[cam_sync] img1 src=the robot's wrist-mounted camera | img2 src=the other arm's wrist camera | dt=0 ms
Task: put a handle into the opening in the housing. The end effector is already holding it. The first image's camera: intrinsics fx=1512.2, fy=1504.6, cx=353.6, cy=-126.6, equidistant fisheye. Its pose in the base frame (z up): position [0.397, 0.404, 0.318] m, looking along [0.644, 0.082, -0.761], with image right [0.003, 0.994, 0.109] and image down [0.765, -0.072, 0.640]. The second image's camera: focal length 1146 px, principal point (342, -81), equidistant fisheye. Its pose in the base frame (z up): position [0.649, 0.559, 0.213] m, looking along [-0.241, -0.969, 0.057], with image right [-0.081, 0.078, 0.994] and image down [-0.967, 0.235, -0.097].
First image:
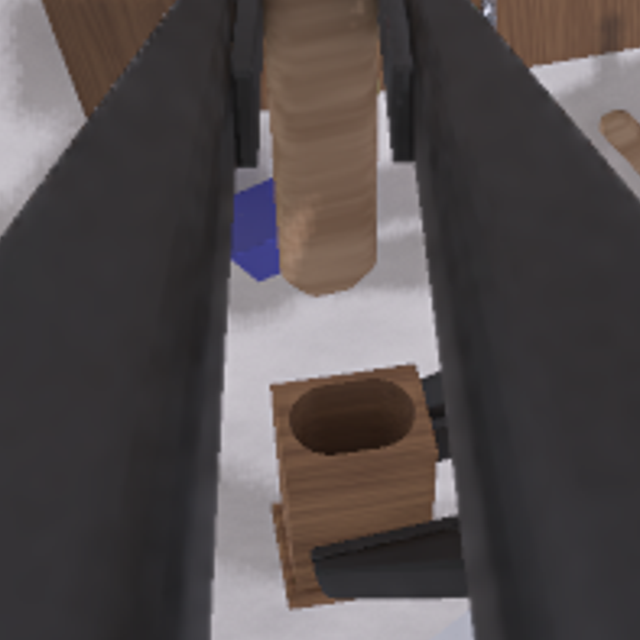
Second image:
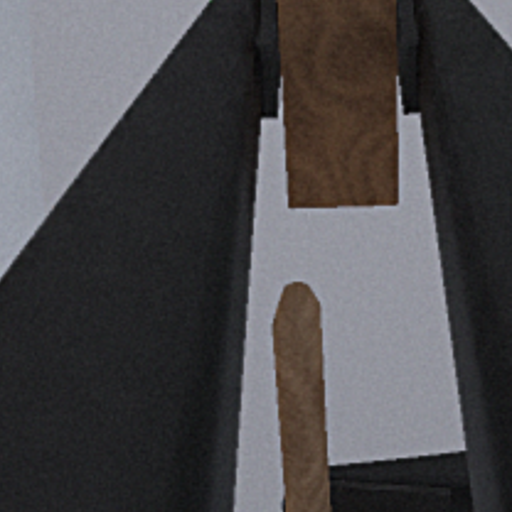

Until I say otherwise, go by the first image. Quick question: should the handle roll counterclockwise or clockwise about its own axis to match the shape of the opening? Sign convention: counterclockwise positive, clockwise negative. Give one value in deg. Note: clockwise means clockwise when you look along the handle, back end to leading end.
-6
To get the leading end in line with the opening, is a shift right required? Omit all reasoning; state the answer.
yes
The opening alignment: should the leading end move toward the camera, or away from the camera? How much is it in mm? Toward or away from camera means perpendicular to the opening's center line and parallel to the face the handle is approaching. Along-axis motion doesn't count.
7.3 mm toward
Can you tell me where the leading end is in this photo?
(329, 281)
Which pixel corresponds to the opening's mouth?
(352, 416)
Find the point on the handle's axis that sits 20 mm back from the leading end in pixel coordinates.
(325, 177)
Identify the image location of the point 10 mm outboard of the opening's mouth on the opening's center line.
(351, 375)
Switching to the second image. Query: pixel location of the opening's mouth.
(342, 175)
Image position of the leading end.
(295, 294)
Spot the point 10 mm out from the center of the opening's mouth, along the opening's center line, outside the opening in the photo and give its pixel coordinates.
(344, 236)
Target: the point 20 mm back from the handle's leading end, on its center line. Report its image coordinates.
(301, 398)
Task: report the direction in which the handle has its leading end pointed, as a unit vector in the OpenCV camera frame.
[-0.03, -0.97, -0.24]
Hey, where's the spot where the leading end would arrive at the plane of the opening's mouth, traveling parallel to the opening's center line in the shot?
(288, 172)
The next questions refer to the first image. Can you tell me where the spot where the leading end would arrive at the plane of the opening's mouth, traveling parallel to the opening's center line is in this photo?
(332, 372)
